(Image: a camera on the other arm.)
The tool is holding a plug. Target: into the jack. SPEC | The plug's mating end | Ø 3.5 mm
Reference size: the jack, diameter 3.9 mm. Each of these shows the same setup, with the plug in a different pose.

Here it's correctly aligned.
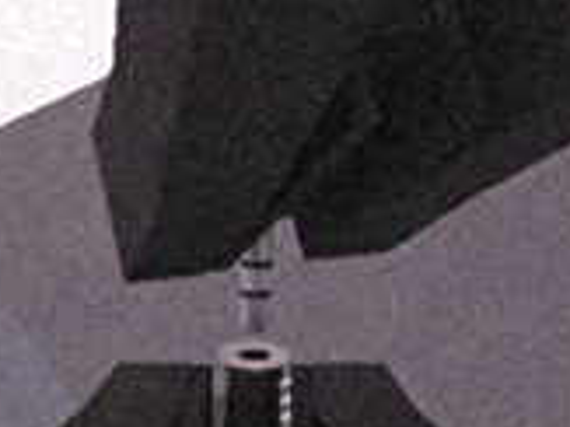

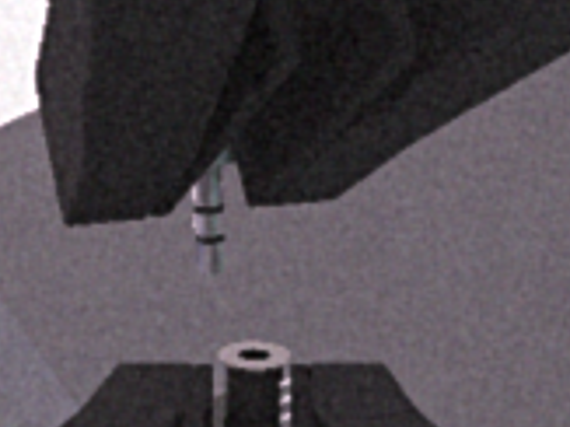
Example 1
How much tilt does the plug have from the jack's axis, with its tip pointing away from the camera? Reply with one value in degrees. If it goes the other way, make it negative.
+2
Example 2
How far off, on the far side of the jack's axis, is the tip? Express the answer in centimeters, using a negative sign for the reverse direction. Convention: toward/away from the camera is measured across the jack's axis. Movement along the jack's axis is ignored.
+0.39
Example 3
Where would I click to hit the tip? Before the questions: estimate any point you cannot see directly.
[212, 273]
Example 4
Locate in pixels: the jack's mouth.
[254, 355]
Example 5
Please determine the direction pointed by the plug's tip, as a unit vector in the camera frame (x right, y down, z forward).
[0.04, 0.94, 0.35]
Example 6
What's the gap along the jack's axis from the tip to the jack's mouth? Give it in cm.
0.85 cm

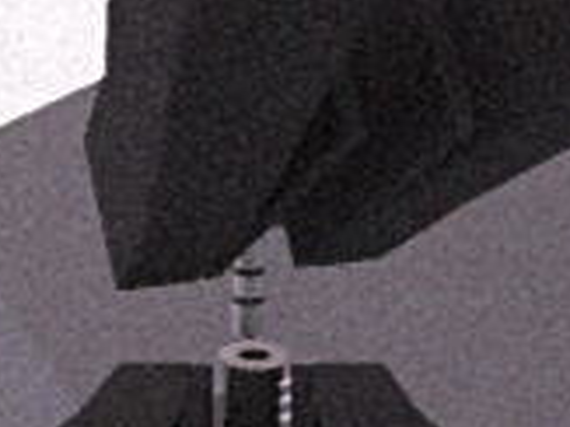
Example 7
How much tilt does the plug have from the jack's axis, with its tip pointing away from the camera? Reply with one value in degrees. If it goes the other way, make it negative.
0
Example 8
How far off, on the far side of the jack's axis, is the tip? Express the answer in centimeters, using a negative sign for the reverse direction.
+0.07
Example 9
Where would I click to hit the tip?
[247, 335]
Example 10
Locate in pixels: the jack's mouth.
[254, 355]
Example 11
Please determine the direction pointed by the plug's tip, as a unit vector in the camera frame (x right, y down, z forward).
[-0.02, 0.95, 0.32]
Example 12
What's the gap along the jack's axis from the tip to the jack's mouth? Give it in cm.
0.21 cm

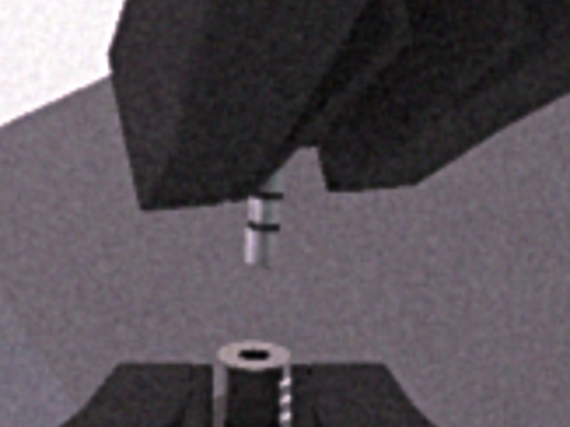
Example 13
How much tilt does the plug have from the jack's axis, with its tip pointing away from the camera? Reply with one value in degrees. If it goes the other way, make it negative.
-2
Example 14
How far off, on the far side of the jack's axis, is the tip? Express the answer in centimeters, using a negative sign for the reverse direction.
-0.32
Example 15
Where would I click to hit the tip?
[259, 265]
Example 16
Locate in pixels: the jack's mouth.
[254, 355]
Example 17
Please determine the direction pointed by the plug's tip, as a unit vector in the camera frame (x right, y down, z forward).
[-0.11, 0.96, 0.27]
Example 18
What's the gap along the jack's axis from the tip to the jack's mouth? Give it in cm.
1.18 cm

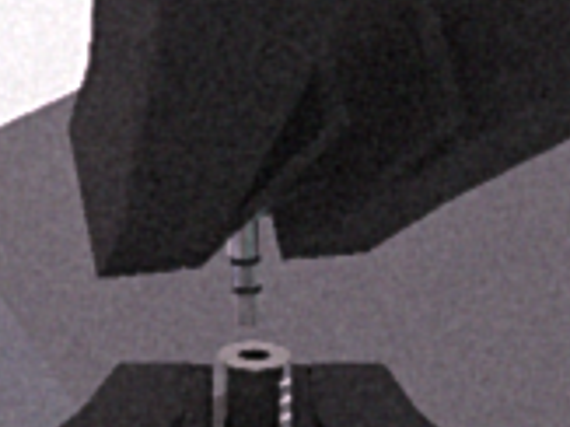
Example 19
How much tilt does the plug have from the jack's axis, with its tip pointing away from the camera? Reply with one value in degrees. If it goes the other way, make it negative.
+2
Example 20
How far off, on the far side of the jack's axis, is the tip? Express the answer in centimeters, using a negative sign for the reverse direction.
+0.15
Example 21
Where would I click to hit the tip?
[249, 324]
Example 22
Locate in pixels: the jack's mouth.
[254, 355]
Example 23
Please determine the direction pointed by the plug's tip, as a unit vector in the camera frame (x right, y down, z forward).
[0.05, 0.94, 0.35]
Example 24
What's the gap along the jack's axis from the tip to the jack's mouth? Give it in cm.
0.32 cm

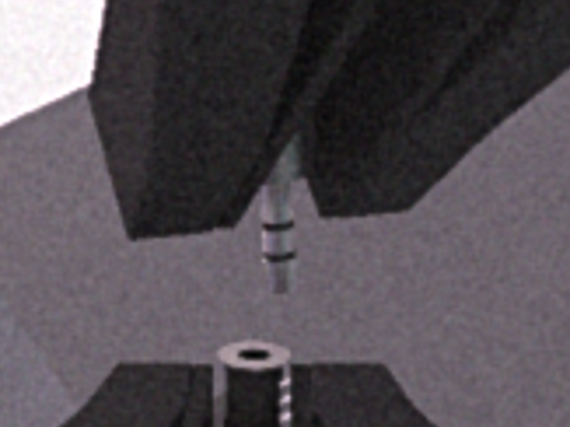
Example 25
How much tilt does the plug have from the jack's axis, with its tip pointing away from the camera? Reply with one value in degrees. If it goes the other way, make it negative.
+3
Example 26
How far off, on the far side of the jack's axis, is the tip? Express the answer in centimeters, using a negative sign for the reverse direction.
-0.10
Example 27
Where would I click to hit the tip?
[282, 291]
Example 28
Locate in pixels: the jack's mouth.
[254, 355]
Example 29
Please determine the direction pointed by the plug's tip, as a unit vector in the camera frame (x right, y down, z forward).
[0.07, 0.93, 0.36]
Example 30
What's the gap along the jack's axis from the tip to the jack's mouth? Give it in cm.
0.82 cm
